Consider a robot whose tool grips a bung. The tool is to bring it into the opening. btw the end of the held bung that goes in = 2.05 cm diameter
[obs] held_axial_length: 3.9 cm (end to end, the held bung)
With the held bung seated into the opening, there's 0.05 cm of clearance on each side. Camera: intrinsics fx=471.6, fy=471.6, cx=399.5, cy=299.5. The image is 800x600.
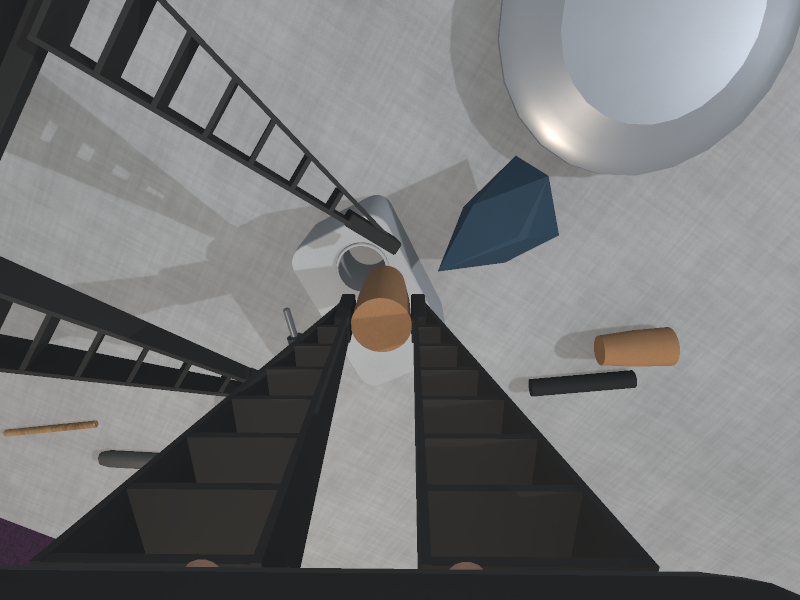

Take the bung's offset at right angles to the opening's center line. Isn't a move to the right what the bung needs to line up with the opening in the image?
No
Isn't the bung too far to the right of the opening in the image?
Yes
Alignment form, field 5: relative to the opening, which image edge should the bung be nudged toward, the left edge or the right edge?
Left edge
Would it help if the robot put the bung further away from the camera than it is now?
No
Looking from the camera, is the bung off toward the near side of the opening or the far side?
Far side
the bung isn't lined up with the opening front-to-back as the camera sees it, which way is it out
back, away from the camera
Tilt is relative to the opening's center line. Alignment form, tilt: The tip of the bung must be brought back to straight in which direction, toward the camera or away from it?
The tip must be brought back 2° away from the camera.
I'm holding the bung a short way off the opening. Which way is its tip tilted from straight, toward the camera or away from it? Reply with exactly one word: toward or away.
toward
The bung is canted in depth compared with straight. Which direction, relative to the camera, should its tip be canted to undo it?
Away from the camera
